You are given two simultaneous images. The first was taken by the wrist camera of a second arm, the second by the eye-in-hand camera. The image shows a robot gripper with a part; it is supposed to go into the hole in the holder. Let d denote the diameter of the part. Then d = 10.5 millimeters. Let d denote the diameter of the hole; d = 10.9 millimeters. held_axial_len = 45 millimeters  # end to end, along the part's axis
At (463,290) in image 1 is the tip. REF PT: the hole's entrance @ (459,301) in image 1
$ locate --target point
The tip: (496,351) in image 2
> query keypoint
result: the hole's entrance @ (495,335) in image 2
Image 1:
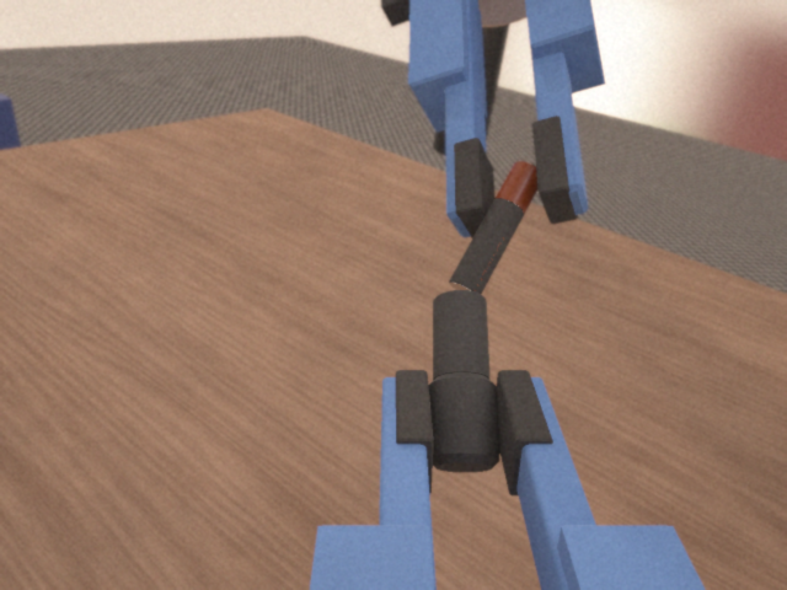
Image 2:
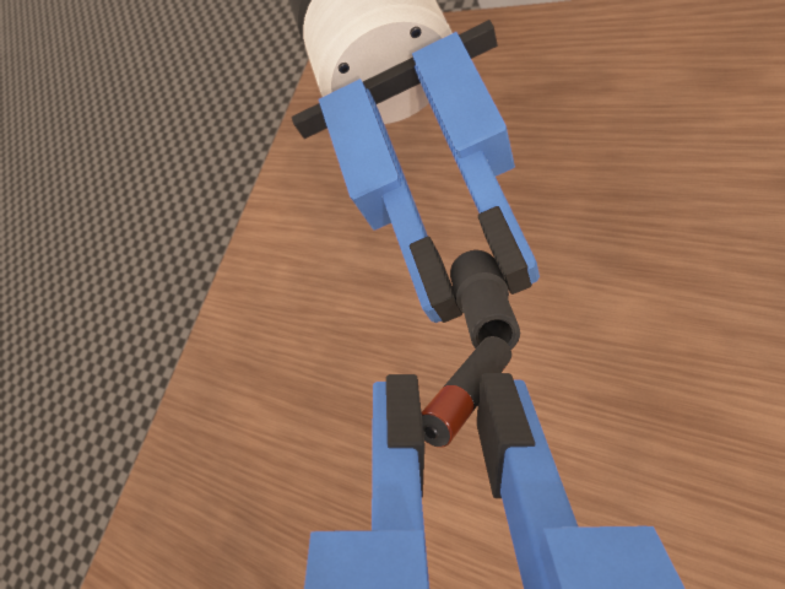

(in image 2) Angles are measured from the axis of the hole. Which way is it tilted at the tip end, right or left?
right
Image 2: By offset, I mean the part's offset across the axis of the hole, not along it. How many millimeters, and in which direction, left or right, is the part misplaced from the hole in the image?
1.3 mm, left
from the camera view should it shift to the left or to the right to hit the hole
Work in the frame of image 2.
to the right
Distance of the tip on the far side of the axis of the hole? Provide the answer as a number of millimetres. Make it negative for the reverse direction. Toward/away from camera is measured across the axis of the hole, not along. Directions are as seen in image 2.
+2.3
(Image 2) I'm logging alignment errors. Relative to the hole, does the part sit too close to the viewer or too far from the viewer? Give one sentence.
It sits too far from the viewer.
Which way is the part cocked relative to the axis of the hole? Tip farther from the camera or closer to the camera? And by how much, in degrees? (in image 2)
13° farther
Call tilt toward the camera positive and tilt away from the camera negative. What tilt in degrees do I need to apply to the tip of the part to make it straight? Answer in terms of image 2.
+13°
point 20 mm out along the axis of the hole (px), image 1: (458,242)
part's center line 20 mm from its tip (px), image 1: (494,234)
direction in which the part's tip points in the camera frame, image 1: [-0.49, 0.86, -0.16]
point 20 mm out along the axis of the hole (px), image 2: (508,373)
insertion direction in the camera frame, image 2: [-0.02, -0.47, 0.88]
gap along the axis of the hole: 4.6 mm
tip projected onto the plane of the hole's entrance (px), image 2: (493,342)
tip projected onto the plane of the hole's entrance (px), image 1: (463,304)
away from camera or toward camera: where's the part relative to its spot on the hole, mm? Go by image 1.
away from camera, 2.4 mm
